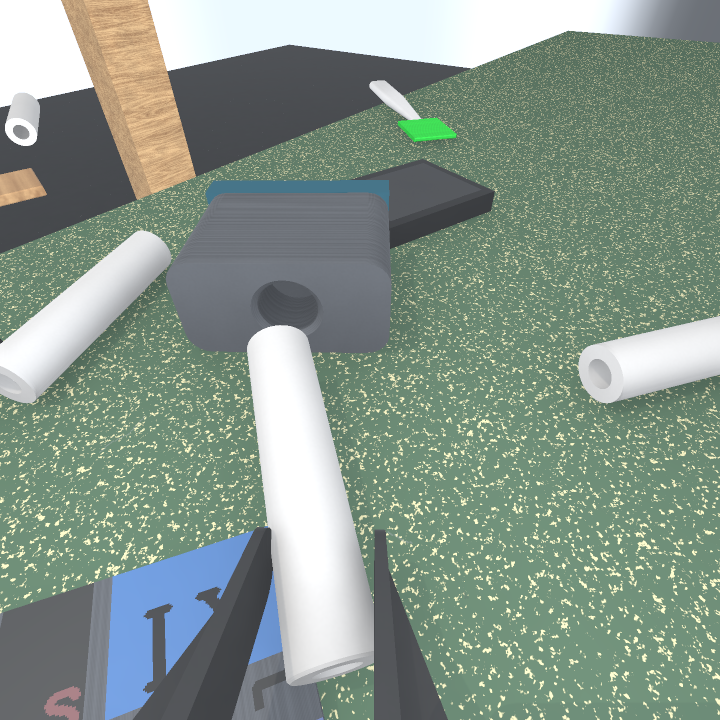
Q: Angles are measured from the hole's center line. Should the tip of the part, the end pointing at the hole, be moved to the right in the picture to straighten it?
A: Yes

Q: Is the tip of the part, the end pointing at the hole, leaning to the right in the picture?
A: No

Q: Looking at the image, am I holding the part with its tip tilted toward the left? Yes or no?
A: Yes
